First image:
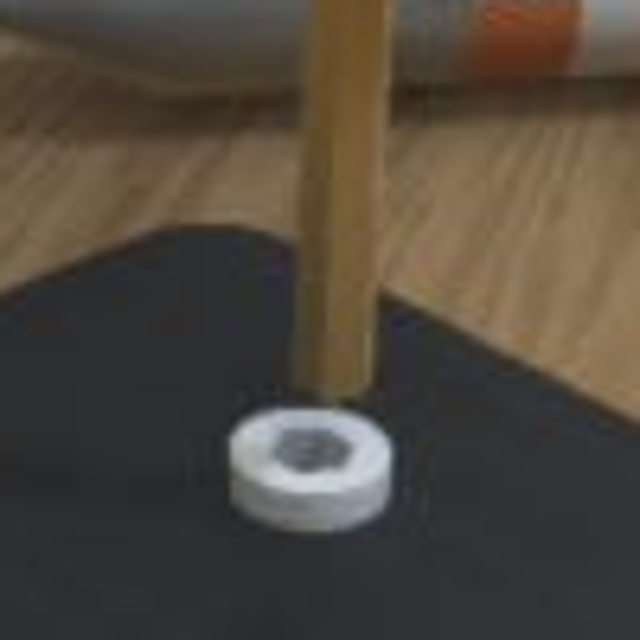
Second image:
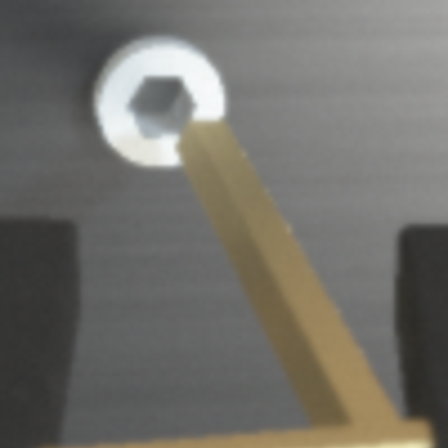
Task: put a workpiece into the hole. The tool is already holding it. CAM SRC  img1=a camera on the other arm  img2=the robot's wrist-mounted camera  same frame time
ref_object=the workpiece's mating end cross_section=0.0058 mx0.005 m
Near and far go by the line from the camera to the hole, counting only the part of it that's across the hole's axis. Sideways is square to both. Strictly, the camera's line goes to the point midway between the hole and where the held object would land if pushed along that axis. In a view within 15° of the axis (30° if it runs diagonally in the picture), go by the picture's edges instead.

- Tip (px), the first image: x=331, y=382
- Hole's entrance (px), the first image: x=310, y=450
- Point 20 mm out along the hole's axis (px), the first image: x=322, y=193
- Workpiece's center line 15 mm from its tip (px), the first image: x=341, y=183
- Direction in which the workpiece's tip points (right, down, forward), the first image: [-0.03, 0.81, 0.58]
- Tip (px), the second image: x=205, y=144
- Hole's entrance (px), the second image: x=161, y=107
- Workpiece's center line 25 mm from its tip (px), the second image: x=264, y=252
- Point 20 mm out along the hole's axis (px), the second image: x=200, y=184
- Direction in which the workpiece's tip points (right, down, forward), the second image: [-0.17, -0.34, 0.92]
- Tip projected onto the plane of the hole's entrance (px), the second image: x=191, y=118
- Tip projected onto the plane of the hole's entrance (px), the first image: x=327, y=471

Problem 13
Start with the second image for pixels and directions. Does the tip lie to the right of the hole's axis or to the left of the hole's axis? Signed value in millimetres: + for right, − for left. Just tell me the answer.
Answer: 1.9

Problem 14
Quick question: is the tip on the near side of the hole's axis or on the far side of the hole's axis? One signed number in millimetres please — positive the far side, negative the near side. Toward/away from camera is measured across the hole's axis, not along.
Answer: 2.3

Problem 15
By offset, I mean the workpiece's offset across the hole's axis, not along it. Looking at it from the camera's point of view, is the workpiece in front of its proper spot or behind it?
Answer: behind

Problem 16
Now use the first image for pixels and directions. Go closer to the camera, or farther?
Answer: Farther.
